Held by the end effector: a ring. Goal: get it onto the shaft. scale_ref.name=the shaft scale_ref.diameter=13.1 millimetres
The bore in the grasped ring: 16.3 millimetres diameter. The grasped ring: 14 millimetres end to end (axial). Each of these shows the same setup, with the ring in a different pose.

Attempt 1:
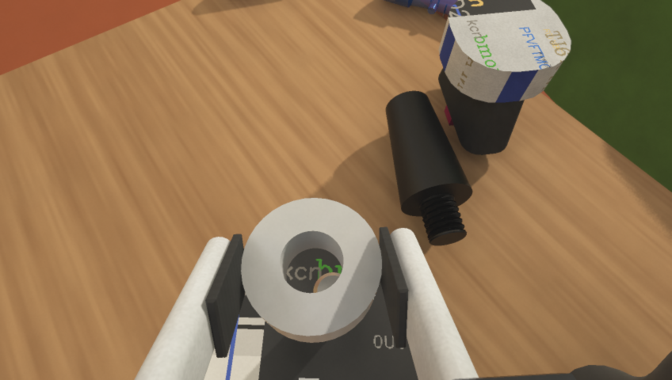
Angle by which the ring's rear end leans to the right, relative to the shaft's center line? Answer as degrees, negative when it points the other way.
0

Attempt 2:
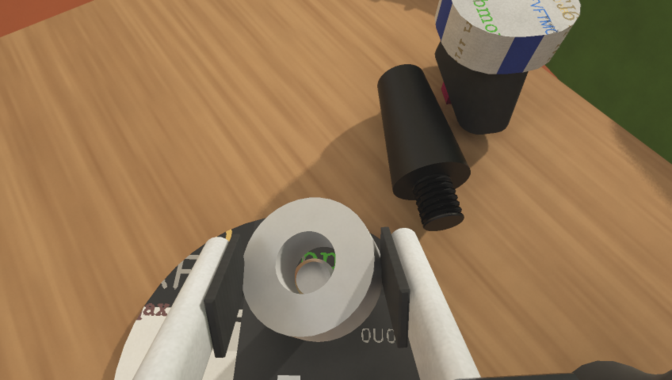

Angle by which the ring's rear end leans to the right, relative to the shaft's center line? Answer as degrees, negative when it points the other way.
-15

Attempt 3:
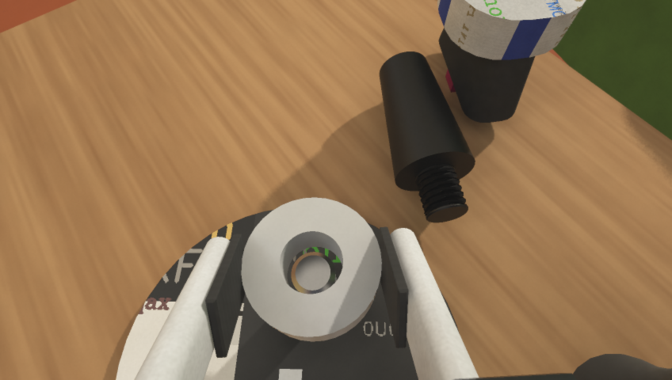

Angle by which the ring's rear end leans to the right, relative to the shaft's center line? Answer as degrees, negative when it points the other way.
0

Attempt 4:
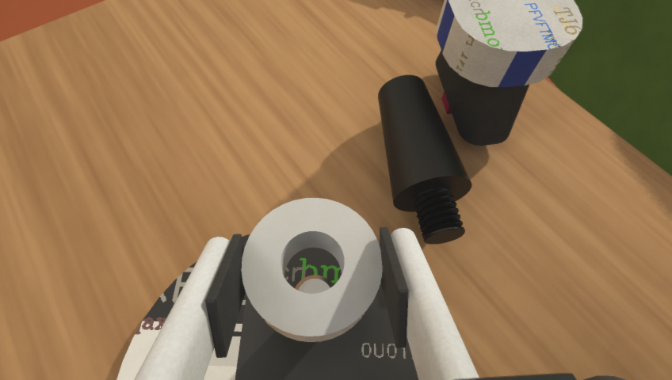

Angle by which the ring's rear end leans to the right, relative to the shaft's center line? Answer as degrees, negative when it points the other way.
2

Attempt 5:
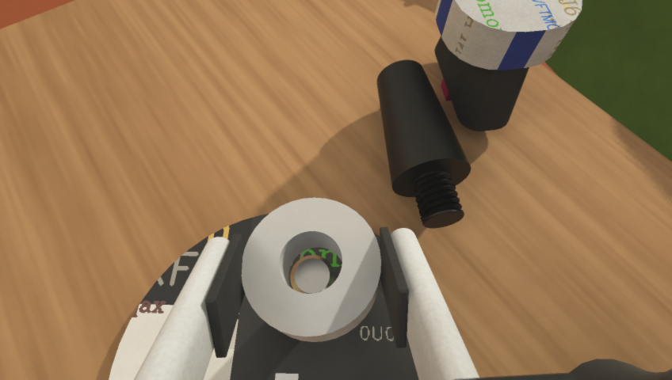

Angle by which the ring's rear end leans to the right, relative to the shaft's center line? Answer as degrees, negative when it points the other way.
-4

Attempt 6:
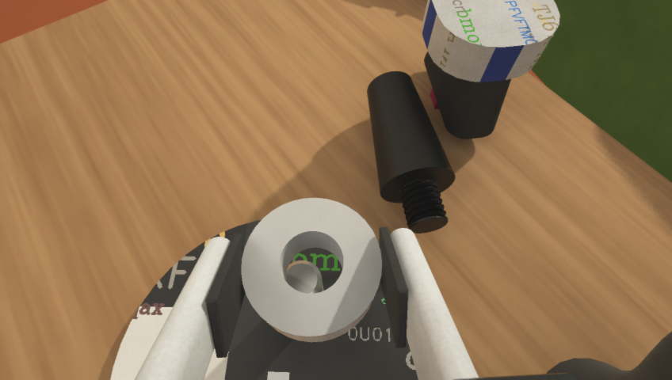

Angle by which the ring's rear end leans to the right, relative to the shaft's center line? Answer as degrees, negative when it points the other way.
0

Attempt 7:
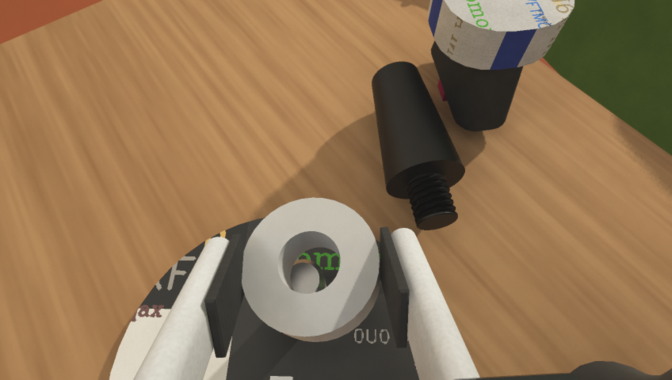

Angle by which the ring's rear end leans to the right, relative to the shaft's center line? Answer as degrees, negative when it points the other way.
-6

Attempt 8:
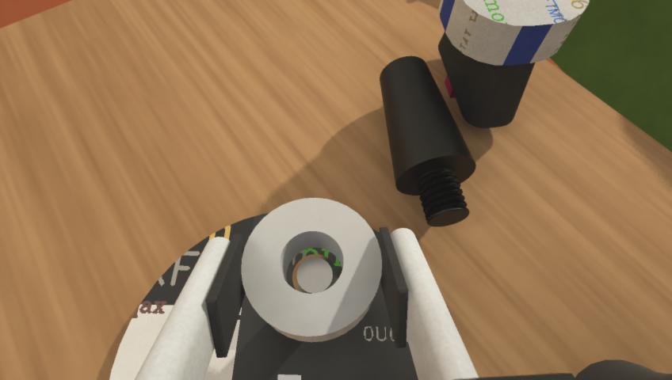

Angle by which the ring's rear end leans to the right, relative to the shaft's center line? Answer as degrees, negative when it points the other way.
0
